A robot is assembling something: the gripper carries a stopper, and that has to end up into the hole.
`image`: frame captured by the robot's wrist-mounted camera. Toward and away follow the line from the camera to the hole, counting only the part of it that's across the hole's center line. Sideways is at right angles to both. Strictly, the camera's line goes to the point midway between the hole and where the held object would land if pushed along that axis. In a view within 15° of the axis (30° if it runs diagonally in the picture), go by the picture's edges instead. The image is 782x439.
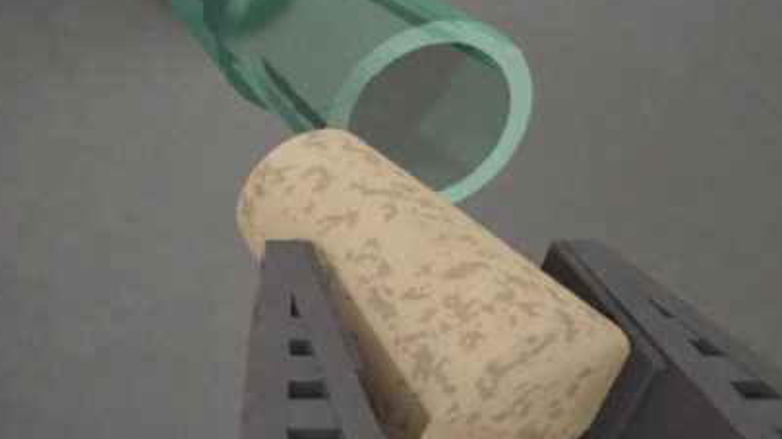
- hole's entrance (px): [428, 123]
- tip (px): [305, 195]
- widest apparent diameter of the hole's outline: 178 px
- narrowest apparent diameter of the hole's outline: 137 px
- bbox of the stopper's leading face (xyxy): [237, 129, 371, 255]
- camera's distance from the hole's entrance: 12.6 cm
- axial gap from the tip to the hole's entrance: 4.0 mm
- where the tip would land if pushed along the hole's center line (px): [296, 182]
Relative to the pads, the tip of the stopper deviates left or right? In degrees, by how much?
17.2 degrees left
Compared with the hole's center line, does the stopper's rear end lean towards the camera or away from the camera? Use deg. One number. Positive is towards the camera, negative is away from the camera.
-12.7
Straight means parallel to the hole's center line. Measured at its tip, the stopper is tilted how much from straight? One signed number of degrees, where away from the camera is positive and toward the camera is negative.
-12.7°
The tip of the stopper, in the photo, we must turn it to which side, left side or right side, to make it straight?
right
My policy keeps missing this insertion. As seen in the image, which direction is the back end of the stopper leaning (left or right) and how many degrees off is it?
Right, 4.0 degrees
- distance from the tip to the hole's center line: 21.2 mm
